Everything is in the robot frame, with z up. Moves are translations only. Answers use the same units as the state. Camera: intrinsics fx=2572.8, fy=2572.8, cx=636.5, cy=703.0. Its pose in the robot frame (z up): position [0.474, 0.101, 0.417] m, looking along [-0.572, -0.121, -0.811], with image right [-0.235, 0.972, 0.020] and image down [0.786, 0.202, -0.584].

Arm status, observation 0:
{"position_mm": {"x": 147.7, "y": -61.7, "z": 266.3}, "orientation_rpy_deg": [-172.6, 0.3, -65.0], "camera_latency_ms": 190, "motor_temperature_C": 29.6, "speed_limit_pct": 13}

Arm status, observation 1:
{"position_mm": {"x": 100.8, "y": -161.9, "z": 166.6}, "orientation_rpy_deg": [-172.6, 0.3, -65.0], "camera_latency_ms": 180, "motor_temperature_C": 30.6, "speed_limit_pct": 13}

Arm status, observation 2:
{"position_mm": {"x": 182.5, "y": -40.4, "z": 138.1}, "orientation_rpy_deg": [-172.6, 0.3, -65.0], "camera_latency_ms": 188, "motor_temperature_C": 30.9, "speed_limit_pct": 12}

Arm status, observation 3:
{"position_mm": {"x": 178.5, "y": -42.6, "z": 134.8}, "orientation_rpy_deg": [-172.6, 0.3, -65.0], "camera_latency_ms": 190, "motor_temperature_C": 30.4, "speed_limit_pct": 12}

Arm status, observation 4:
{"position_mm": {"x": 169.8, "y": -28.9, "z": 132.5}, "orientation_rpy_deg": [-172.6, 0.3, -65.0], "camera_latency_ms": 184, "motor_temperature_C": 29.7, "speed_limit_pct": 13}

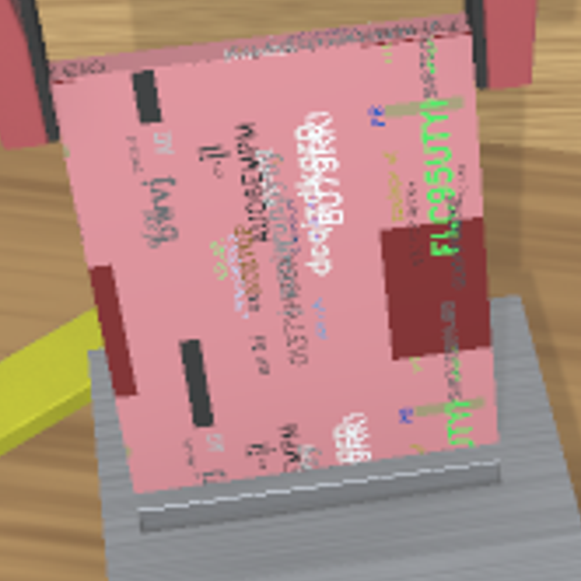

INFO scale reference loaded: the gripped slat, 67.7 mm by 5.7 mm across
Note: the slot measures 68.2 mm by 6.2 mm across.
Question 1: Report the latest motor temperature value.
29.7 C
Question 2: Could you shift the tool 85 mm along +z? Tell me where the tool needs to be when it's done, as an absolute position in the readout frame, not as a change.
{"x": 169.8, "y": -28.9, "z": 217.5}
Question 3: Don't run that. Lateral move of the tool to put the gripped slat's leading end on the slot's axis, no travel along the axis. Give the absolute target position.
{"x": 169.8, "y": -28.9, "z": 132.5}
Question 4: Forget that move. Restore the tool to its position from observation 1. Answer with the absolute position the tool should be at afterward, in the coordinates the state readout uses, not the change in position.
{"x": 100.8, "y": -161.9, "z": 166.6}
